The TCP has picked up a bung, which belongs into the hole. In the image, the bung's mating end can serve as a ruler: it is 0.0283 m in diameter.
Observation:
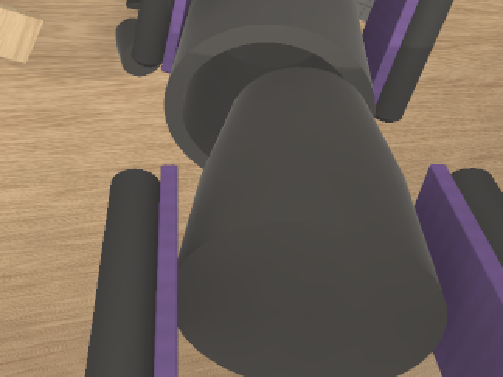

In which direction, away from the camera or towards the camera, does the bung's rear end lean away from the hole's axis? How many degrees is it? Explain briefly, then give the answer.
If it were straight, the bung would be seen about 40° from end-on
It's seen about 36° from end-on
Its rear end leans 40 - 36 = 4° towards the camera, so its leading end points away from the camera
So: Towards, 4°
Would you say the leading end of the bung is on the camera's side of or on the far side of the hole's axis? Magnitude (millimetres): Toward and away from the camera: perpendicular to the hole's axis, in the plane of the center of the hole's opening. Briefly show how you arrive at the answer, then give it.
Leading end at (297, 126), hole at (266, 115)
Gap along the axis ≈ 1.7 mm
Pushed straight in, it lands at (297, 120)
Its miss has a component of 4.0 px away from the camera
Scale that way ≈ 4.65 px/mm
Offset = 4.0 / 4.65 = 0.9 mm
So: Far side, 0.9 mm
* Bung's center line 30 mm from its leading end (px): (300, 275)
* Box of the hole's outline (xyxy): [181, 43, 355, 176]
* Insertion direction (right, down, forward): [0.15, -0.62, 0.77]
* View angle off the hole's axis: 39°
